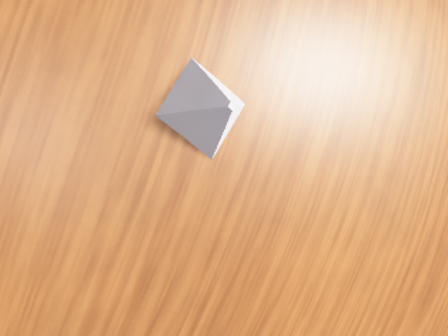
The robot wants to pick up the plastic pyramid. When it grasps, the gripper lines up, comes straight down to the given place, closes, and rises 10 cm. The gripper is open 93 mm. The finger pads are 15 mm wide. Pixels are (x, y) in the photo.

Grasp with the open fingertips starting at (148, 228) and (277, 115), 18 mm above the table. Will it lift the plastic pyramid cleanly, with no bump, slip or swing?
No.
